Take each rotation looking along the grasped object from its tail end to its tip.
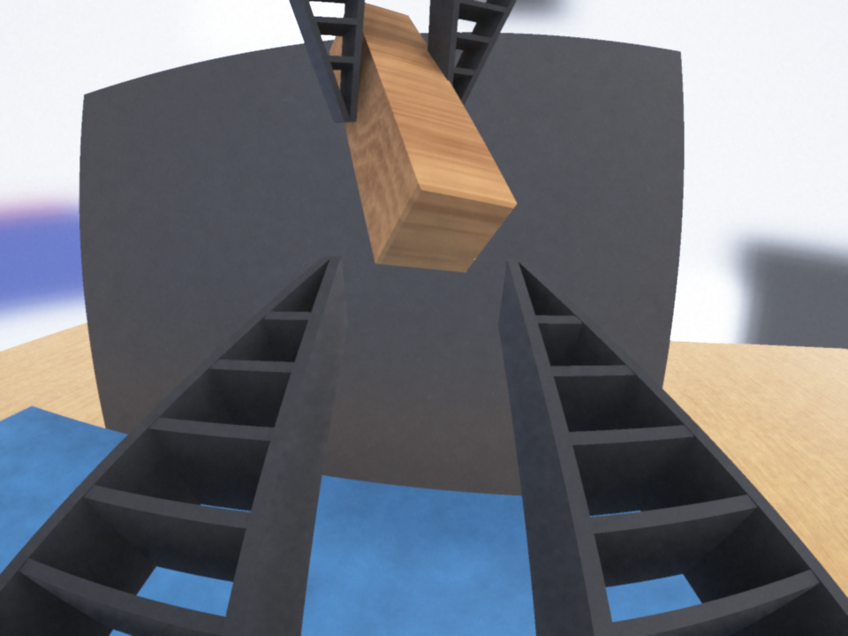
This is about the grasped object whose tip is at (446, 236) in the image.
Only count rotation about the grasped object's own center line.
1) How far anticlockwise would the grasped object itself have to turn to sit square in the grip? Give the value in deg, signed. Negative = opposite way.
-9
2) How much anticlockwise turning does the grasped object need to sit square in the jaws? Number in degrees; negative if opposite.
-9
